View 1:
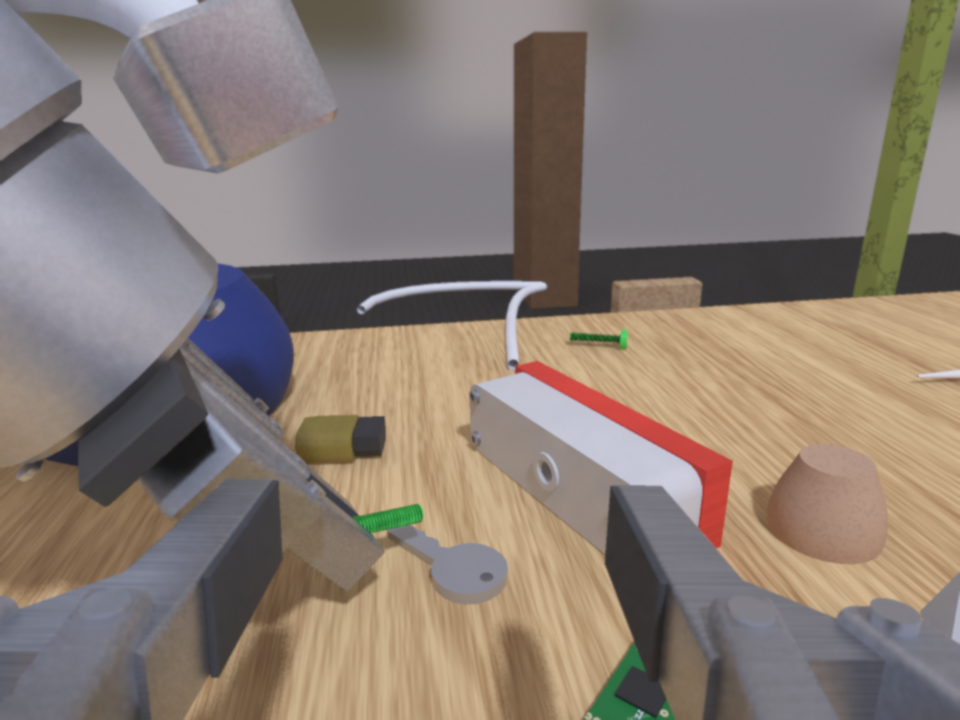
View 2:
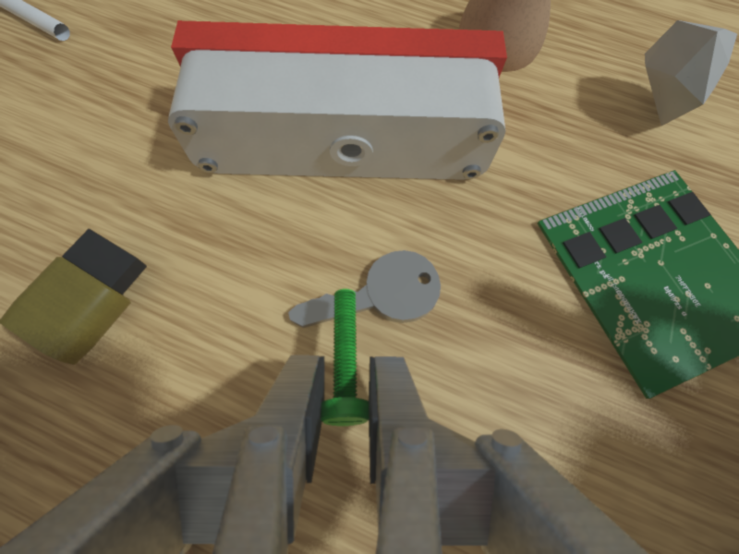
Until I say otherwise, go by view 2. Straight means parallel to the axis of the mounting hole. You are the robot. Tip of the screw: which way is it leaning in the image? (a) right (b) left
b
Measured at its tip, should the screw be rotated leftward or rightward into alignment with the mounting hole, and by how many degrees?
Rightward, 2°
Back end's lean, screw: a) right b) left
a
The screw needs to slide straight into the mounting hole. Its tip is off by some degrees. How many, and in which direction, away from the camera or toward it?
9 degrees, away from the camera.
